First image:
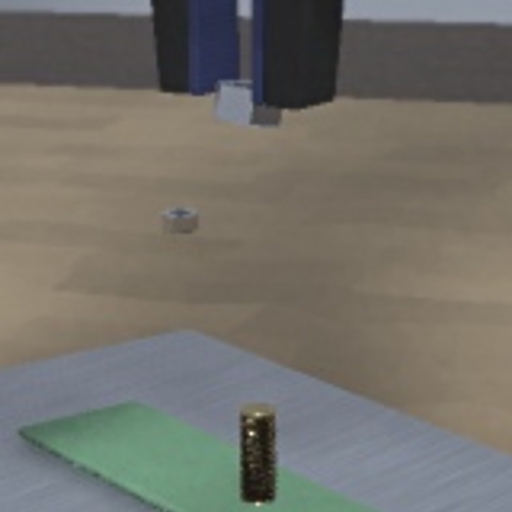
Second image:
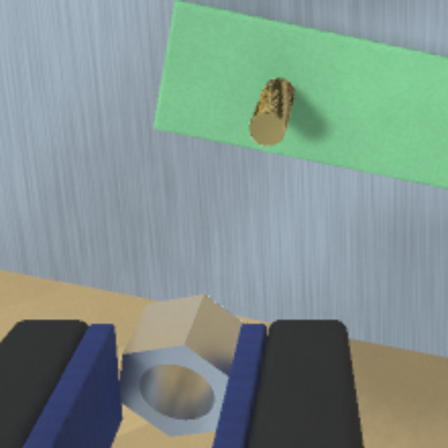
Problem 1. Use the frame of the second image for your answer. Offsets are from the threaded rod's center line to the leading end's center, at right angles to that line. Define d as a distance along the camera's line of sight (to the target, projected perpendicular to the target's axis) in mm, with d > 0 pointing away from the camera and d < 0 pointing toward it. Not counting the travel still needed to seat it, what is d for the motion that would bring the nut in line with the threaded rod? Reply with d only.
2.2

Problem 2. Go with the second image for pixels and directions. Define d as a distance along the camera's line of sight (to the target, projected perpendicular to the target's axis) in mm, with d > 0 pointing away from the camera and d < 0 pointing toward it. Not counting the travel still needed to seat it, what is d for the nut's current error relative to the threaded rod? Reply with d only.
-2.2

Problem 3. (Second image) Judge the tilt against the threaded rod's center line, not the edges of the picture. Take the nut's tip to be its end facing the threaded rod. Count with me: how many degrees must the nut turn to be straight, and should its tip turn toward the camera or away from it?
11 degrees, away from the camera.

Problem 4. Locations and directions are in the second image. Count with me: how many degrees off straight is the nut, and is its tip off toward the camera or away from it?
11 degrees, toward the camera.

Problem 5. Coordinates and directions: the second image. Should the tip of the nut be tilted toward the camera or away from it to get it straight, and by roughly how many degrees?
Away from the camera, 11°
